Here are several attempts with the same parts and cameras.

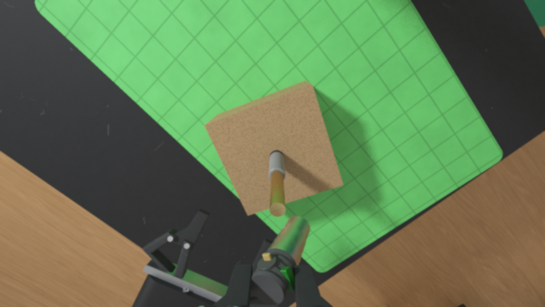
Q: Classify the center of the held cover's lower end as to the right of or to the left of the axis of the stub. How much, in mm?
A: 14.4 mm right
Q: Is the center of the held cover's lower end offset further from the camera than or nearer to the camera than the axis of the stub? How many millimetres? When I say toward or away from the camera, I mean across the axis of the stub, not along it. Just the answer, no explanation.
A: 12.0 mm further
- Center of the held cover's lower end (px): (298, 226)
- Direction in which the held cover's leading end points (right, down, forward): [0.38, -0.30, 0.87]
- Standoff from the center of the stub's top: 4.7 mm

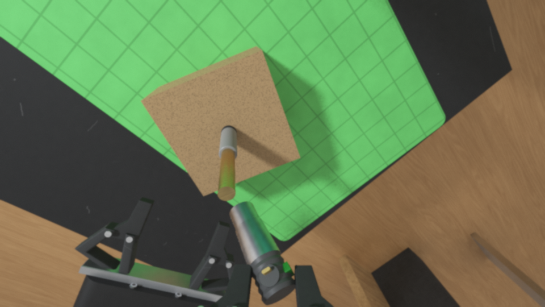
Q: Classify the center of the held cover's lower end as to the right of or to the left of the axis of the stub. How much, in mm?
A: 9.8 mm right
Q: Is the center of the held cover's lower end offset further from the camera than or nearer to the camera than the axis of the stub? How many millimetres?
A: 11.2 mm further
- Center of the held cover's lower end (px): (241, 209)
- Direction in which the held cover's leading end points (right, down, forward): [-0.44, -0.62, 0.65]
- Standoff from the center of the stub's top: 3.5 mm

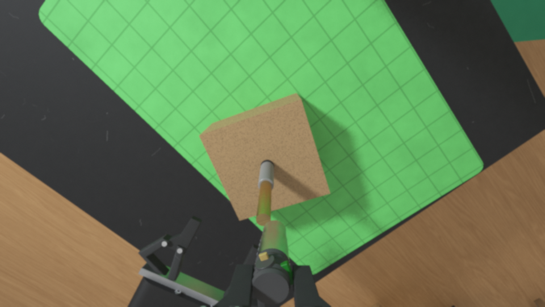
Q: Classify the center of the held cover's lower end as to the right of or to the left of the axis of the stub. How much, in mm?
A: 9.0 mm right
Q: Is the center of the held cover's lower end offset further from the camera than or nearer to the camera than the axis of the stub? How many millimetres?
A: 0.0 mm
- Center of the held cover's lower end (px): (274, 230)
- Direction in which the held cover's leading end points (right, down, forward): [0.04, -0.19, 0.98]
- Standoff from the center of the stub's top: 12.6 mm

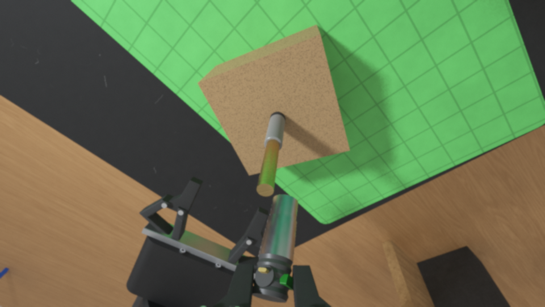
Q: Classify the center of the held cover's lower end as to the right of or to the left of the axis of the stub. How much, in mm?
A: 14.7 mm right
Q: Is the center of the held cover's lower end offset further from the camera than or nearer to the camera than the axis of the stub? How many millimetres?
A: 3.3 mm further
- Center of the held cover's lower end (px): (285, 200)
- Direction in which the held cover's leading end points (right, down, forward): [0.18, -0.76, 0.62]
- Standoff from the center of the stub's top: 4.1 mm

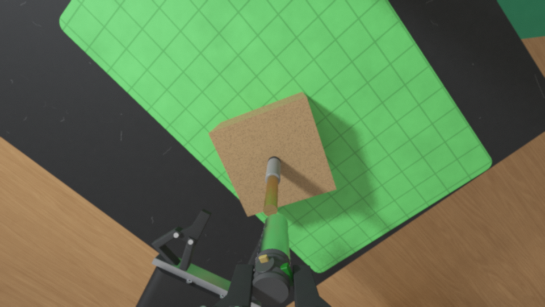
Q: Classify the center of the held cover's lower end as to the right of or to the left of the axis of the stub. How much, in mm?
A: 5.3 mm right
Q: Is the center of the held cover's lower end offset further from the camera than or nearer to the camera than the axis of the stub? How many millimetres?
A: 2.7 mm nearer
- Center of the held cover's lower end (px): (276, 223)
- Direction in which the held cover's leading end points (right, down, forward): [0.07, -0.32, 0.95]
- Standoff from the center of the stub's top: 21.0 mm

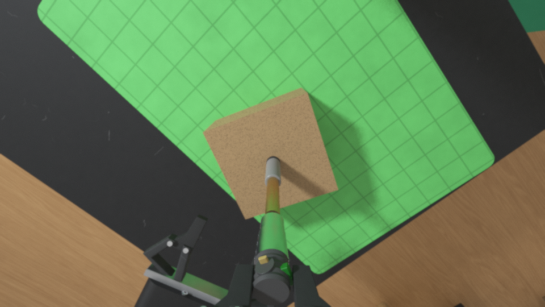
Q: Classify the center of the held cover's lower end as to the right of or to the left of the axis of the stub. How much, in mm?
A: 0.0 mm
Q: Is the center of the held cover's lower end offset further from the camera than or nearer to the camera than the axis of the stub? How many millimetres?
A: 0.0 mm
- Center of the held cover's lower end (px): (272, 222)
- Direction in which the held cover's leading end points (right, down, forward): [0.01, -0.35, 0.94]
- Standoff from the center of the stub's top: 6.5 mm

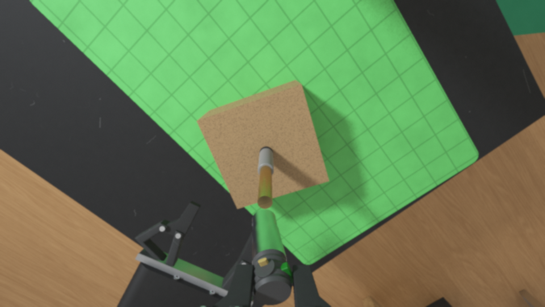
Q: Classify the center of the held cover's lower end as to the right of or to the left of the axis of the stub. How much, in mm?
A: 0.4 mm left
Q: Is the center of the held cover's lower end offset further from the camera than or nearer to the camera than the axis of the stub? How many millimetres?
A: 4.6 mm further
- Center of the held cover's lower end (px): (263, 218)
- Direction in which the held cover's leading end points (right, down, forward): [-0.12, -0.41, 0.90]
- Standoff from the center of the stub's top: 14.4 mm

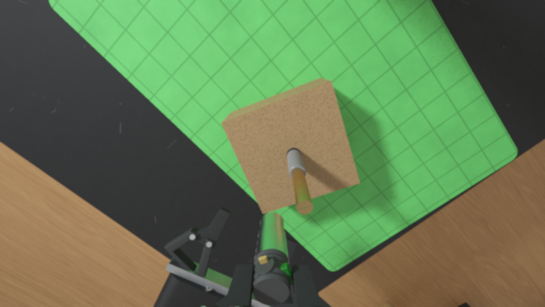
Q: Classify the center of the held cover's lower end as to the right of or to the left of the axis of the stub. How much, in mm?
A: 24.6 mm left
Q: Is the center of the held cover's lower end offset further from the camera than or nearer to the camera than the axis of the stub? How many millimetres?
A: 10.0 mm further
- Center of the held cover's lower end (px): (272, 222)
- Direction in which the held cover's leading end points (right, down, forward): [0.01, -0.35, 0.94]
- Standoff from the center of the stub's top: 0.2 mm
